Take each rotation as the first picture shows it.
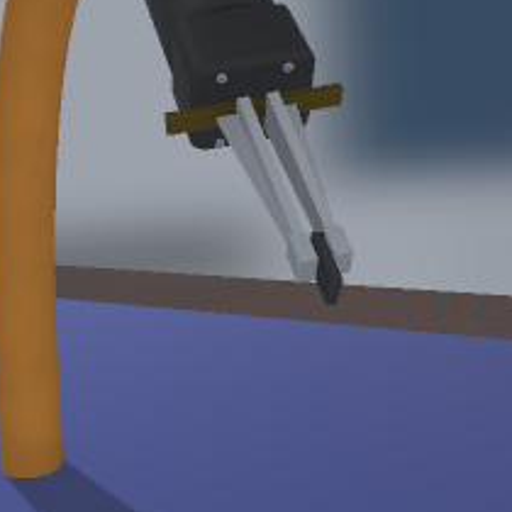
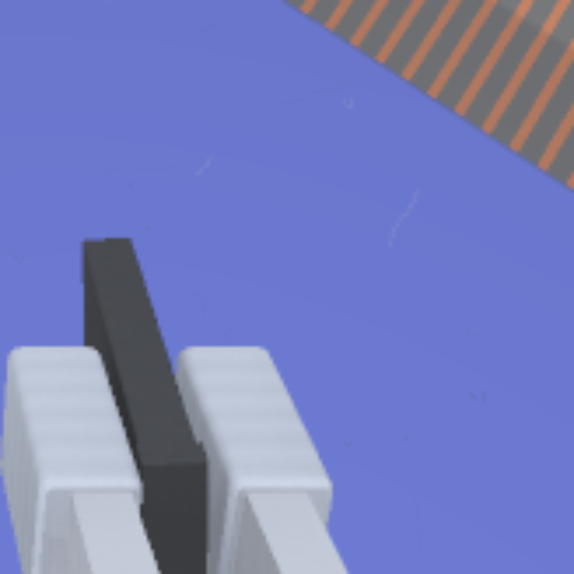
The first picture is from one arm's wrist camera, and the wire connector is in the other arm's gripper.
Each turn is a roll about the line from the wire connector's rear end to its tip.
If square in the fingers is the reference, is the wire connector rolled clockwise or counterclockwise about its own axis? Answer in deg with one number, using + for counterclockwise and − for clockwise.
-6
